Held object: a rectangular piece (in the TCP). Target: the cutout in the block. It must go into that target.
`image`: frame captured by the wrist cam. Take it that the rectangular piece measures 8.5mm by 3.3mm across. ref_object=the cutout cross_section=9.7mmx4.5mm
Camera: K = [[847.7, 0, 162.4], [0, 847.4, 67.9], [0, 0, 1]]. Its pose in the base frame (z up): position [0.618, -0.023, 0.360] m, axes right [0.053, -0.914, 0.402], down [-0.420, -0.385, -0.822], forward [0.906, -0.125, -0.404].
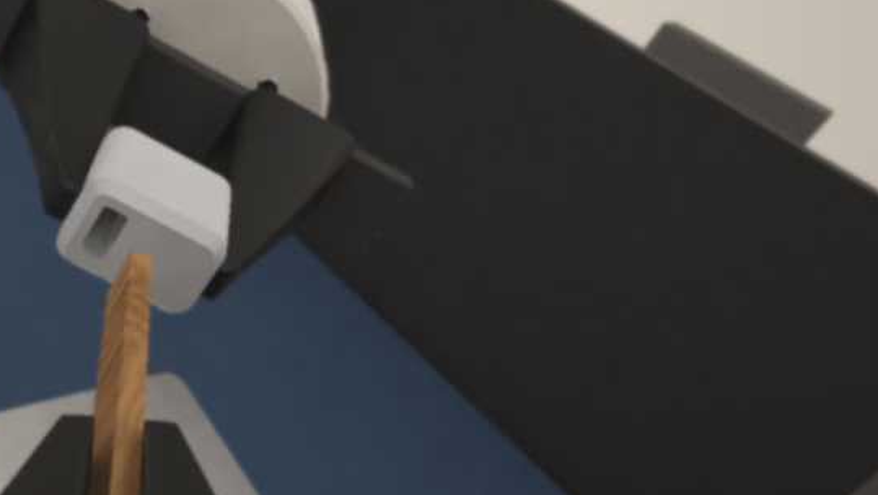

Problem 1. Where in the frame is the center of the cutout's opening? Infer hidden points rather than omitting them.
(103, 233)
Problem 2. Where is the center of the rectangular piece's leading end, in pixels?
(130, 274)
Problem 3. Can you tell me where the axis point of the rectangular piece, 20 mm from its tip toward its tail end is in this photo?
(121, 374)
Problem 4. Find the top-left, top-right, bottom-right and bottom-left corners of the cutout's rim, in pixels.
(104, 204), (129, 217), (102, 261), (78, 249)
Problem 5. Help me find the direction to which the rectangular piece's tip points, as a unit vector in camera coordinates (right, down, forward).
[0.02, -0.39, 0.92]
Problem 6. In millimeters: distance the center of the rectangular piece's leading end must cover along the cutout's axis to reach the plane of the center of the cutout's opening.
14 mm
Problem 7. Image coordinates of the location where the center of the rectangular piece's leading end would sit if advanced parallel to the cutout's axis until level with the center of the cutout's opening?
(142, 224)
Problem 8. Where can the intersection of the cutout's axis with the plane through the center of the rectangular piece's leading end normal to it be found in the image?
(87, 283)
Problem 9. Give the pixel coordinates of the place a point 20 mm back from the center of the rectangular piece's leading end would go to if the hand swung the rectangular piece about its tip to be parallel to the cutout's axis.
(106, 368)
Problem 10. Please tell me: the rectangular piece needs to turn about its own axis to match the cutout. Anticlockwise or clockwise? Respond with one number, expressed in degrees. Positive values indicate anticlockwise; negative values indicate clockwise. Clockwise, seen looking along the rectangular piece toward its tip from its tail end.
-3
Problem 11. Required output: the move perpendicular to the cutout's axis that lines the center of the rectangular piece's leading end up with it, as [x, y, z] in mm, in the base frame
[0.2, 5.0, -4.5]
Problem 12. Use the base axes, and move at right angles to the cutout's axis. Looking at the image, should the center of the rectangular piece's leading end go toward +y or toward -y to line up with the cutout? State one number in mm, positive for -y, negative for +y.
-5
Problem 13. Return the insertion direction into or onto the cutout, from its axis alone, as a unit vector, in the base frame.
[1.00, -0.08, -0.04]
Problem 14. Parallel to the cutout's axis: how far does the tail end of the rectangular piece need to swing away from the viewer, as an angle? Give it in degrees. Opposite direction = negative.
-1
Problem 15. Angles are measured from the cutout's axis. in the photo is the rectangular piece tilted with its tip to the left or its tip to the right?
left
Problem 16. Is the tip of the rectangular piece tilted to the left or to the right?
The tip is tilted to the left.
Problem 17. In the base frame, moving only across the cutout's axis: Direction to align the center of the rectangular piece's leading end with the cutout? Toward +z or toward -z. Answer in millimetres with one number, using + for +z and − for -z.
-5
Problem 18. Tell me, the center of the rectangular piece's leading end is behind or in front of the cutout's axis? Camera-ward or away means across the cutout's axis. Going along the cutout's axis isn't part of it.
In front
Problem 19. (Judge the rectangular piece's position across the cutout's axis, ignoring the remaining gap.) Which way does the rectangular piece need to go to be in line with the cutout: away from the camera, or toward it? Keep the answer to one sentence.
It needs to go away from the camera.
